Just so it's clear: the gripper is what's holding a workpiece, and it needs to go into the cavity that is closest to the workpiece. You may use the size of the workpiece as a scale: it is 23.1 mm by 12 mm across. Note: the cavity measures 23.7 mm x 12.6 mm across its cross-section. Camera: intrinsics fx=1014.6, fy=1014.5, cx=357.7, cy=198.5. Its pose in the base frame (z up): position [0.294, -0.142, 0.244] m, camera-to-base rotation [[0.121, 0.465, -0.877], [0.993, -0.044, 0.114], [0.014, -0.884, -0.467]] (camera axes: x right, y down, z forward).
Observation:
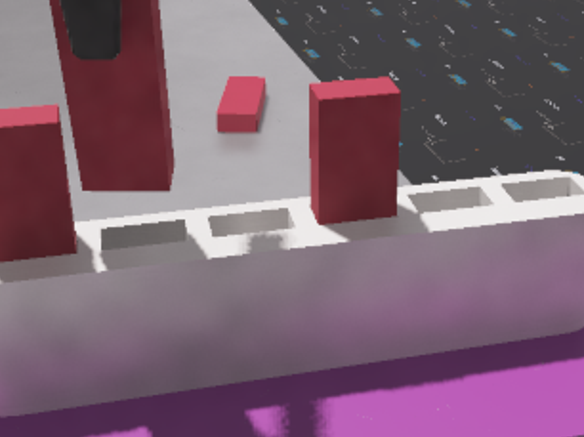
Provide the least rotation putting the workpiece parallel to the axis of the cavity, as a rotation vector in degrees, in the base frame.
[0, -12, 0]
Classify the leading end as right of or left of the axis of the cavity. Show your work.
Leading end at (129, 177), cavity at (144, 234)
Gap along the axis ≈ 17.8 mm
Pushed straight in, it lands at (135, 235)
Its miss has a component of 9.0 px left
Scale that way ≈ 3.68 px/mm
Offset = 9.0 / 3.68 = 2.4 mm
So: left
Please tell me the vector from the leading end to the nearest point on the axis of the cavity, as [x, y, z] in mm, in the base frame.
[-0.3, 2.4, 0.0]
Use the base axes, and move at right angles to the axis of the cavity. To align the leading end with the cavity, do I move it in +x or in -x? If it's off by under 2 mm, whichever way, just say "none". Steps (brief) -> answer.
Move right ≈ 2.5 mm, along [-0.11, 0.99, 0.00]
Move away from the camera ≈ 0.0 mm, along [-0.99, -0.11, 0.00]
x: 2.5 × -0.11 + 0.0 × -0.99 = -0.3 mm
So: none
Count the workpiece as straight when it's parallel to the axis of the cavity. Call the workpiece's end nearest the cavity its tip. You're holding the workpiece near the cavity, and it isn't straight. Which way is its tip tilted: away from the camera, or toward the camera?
away
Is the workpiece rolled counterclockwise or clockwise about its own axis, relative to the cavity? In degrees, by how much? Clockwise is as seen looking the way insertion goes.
12 degrees clockwise
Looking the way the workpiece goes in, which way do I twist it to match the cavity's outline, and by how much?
Counterclockwise, 12°
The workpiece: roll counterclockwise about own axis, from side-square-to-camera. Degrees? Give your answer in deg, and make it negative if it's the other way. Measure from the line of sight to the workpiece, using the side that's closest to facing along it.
-12
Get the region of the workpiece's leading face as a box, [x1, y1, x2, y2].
[82, 164, 174, 192]
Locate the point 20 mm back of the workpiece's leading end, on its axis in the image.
(121, 117)
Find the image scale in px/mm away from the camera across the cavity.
1.8
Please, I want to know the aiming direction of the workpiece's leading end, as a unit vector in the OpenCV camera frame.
[-0.04, 0.77, 0.64]
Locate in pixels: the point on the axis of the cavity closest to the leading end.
(138, 177)
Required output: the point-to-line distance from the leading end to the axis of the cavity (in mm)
2.5
